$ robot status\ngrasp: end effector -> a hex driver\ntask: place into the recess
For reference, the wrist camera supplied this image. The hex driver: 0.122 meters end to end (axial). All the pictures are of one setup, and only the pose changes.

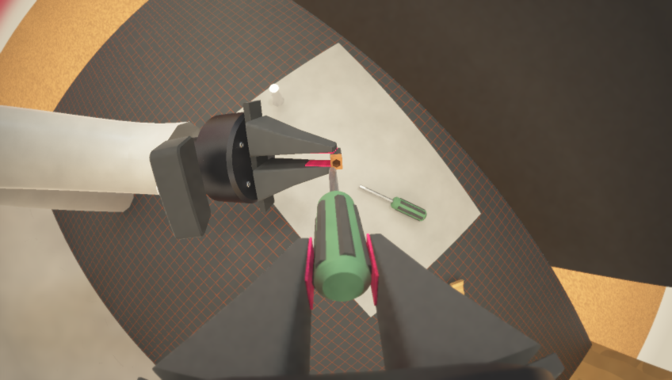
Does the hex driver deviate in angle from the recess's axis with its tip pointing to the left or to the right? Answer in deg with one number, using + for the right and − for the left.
-1
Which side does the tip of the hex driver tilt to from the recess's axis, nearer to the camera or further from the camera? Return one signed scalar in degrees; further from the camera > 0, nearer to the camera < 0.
1
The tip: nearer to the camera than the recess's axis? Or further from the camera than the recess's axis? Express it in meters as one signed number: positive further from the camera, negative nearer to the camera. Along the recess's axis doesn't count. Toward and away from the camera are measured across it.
0.0051
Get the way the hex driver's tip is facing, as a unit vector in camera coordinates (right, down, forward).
[-0.04, -0.39, 0.92]

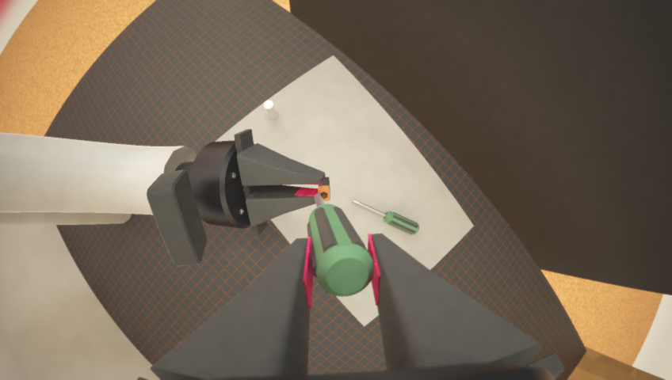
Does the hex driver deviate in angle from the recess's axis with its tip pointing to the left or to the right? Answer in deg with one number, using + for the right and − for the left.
-6
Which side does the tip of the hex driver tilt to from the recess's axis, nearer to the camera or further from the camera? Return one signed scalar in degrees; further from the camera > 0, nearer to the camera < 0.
13
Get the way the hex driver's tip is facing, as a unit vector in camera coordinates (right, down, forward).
[-0.15, -0.19, 0.97]

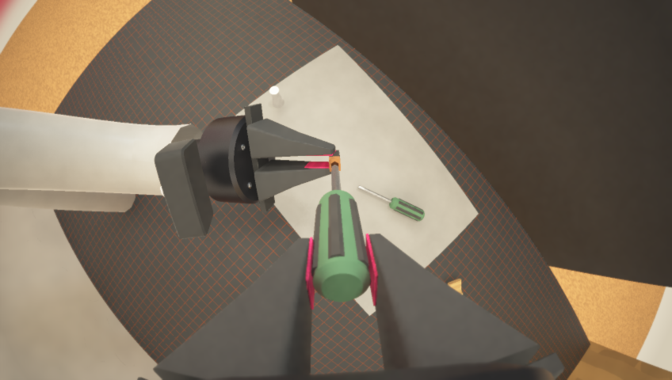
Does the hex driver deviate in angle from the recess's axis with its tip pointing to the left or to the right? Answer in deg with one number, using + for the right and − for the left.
0
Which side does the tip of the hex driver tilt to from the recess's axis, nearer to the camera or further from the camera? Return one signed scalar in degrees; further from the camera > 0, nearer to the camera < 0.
0
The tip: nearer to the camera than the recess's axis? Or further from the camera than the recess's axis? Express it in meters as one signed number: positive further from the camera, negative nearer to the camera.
0.0000
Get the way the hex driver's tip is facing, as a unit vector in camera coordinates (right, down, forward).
[-0.02, -0.41, 0.91]

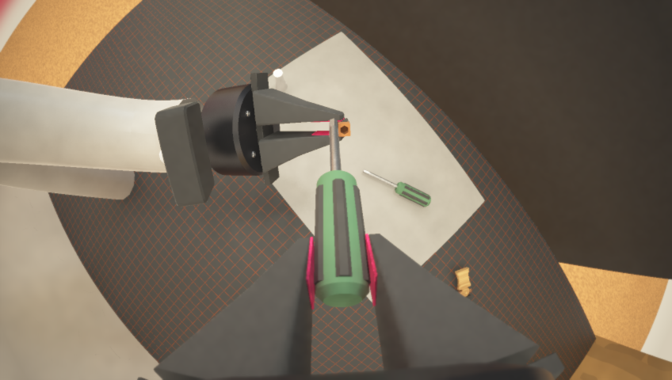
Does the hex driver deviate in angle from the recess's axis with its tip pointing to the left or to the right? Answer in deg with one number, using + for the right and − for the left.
-1
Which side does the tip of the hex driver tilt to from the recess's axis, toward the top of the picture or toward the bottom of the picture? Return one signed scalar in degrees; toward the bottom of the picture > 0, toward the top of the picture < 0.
-21
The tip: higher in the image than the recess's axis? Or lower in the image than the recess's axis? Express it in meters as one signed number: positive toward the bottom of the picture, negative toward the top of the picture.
-0.0082
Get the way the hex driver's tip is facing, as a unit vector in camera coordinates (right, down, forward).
[-0.03, -0.71, 0.71]
